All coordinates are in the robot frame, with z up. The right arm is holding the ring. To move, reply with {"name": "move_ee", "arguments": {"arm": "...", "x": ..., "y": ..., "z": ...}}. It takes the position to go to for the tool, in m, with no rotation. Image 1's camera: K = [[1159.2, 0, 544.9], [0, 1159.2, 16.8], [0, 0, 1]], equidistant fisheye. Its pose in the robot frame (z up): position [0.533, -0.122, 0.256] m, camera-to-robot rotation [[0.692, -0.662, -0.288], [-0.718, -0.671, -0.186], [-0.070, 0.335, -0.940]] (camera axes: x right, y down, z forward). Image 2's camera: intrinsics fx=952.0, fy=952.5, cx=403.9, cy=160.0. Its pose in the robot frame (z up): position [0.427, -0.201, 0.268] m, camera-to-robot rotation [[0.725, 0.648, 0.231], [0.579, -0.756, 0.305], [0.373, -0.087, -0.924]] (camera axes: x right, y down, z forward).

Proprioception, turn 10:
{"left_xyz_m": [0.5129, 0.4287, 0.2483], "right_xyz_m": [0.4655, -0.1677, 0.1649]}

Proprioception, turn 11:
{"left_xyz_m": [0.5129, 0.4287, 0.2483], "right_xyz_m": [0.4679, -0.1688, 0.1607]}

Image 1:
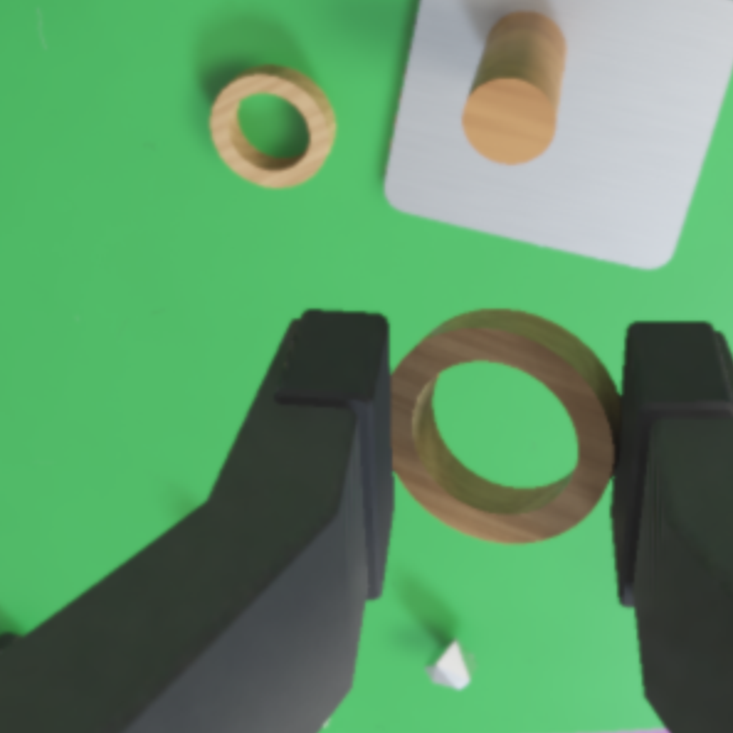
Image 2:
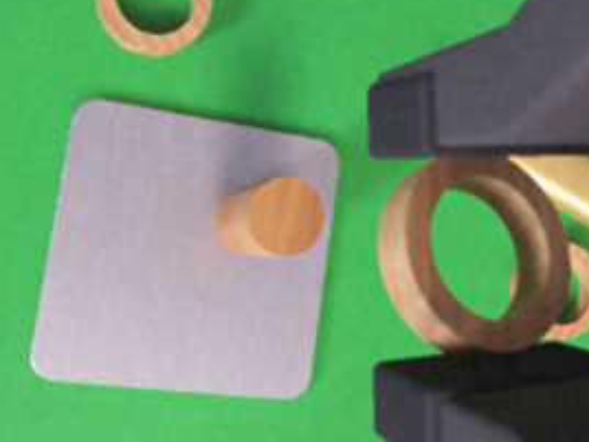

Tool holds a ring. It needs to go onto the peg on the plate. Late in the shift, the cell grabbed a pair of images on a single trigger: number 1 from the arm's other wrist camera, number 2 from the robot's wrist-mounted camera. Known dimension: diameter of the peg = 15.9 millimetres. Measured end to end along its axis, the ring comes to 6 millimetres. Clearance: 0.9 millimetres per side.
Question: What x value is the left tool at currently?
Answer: 0.5129
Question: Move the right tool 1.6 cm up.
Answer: {"name": "move_ee", "arguments": {"arm": "right", "x": 0.4679, "y": -0.1688, "z": 0.1767}}
